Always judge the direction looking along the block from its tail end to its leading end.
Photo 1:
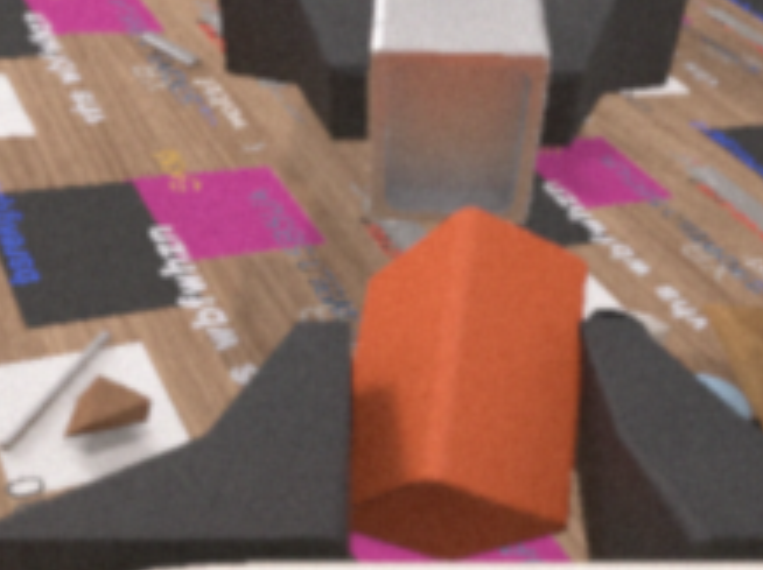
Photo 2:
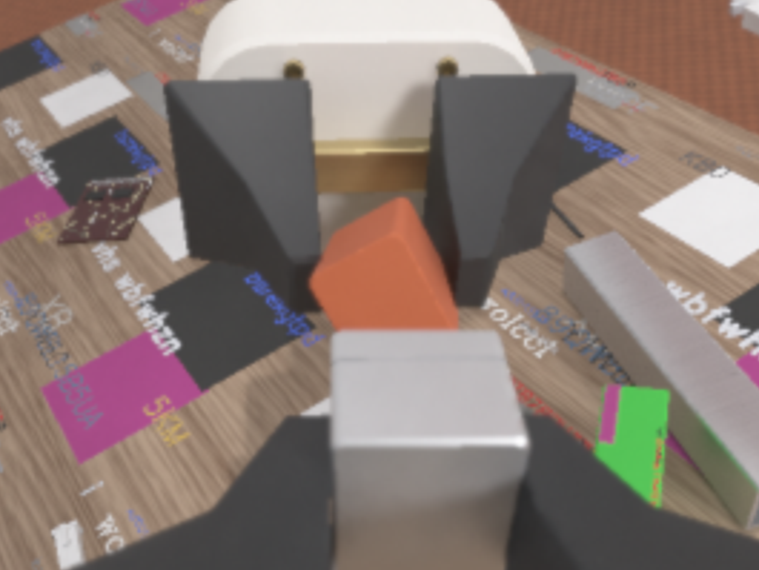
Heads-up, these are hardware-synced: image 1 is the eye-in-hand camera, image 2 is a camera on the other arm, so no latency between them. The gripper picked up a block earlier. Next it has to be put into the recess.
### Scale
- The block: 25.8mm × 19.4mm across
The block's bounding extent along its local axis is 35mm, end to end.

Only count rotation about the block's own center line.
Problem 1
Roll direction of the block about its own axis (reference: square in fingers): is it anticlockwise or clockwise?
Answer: clockwise

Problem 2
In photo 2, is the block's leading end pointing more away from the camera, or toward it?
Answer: toward
